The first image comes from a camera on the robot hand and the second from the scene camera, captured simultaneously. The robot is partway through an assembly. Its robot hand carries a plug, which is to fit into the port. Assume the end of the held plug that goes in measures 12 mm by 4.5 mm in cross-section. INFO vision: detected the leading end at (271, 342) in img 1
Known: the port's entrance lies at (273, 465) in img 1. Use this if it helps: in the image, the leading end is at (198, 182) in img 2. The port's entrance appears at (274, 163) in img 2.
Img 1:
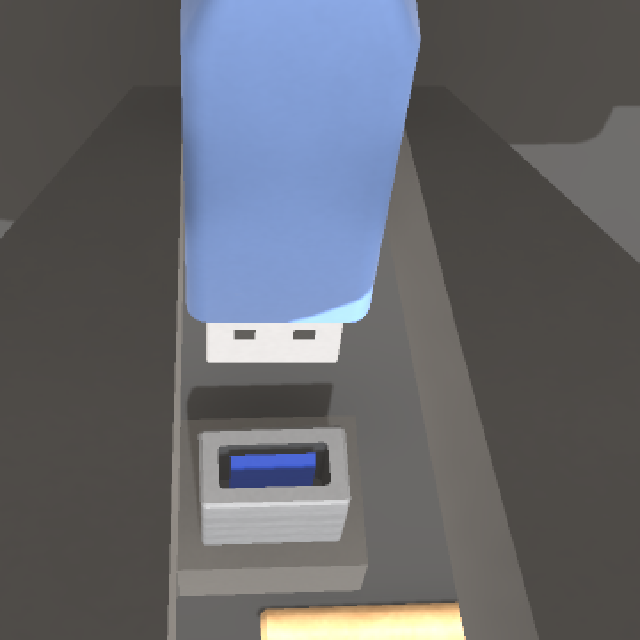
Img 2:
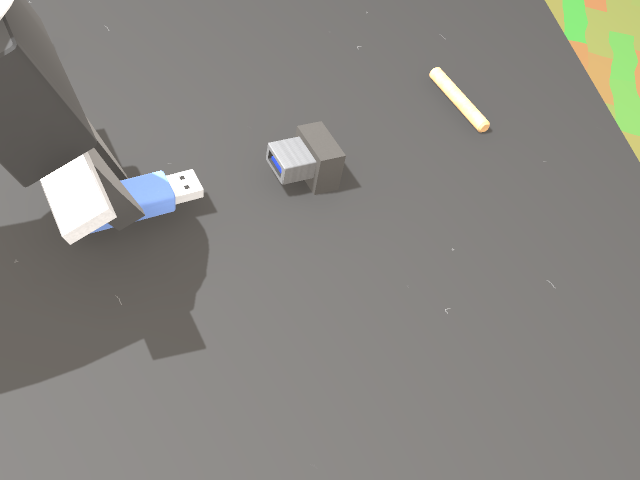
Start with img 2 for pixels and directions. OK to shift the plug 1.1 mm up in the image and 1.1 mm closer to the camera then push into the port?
No. That move goes the wrong way. Swing the plug's rear end 2.3 degrees up in the image and 2.7 degrees closer to the camera, pivoting on its leading end. Shift the plug 1.1 mm up in the image and 1.1 mm farther from the camera. Then push it straight in.
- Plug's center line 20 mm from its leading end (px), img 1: (280, 226)
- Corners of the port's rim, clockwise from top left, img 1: (217, 445), (327, 442), (331, 485), (219, 488)
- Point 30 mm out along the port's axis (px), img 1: (285, 357)
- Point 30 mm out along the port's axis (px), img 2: (205, 178)
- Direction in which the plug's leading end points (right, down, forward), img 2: [0.90, -0.26, 0.35]
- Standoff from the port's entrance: 33.6 mm
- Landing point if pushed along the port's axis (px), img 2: (276, 166)
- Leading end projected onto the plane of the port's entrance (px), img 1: (260, 465)

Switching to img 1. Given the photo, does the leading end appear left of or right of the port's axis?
Left

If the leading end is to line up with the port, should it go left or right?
Right
